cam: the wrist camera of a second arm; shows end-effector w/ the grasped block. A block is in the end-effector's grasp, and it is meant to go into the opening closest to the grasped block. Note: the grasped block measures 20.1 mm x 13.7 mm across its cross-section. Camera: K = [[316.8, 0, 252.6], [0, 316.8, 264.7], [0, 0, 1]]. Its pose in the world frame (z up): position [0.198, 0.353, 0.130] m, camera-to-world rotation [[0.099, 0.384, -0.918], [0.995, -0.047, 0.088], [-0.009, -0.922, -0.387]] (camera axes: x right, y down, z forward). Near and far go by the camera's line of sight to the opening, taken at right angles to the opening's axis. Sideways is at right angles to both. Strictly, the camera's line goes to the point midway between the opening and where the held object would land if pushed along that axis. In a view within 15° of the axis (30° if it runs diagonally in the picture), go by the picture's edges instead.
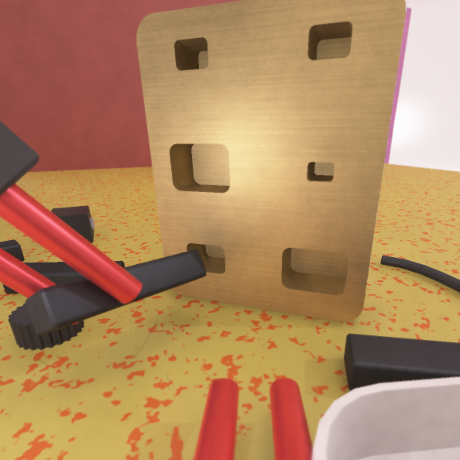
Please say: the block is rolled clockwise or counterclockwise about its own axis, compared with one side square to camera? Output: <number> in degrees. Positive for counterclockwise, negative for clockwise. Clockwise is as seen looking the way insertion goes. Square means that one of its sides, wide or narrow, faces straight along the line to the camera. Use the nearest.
+4
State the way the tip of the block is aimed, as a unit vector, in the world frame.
[-0.73, 0.67, -0.09]
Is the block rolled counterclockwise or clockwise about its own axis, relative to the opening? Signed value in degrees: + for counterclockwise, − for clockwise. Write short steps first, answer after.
Across its tip, its midline runs from [186, 255] to [195, 278]
Matched to the opening, that would run from [190, 255] to [191, 278]
So it's rolled about 28° counterclockwise
=> +28
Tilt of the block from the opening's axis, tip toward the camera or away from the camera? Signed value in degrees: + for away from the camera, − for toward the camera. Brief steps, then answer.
If it were straight, the block would be seen about 38° from end-on
It's seen about 50° from end-on
Its rear end leans 50 - 38 = 12° away from the camera, so its tip points toward the camera
=> -12
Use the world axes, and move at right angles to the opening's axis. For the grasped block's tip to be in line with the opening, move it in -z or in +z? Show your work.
Move down in the image ≈ 1.3 mm, along [0.26, 0.58, -0.77]
Move away from the camera ≈ 1.9 mm, along [-0.32, -0.71, -0.63]
z: 1.3 × -0.77 + 1.9 × -0.63 = -2.2 mm
=> -z
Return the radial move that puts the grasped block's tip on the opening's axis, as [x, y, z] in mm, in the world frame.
[-0.3, -0.6, -2.2]
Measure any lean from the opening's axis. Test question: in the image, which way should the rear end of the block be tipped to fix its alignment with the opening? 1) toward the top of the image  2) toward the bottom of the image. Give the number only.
2
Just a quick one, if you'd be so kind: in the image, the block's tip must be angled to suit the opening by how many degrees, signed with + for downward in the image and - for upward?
-16°
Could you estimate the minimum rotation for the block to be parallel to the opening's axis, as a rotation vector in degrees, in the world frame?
[2, 5, 18]
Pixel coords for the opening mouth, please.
[205, 258]
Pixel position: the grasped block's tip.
[191, 266]
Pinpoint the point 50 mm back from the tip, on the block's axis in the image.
[88, 298]
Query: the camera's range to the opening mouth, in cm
17.3 cm
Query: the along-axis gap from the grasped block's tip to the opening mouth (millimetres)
17.1 mm
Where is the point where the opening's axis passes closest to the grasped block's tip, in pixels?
[190, 270]
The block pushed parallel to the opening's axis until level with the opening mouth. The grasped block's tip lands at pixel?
[206, 254]
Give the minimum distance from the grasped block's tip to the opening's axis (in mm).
2.3 mm
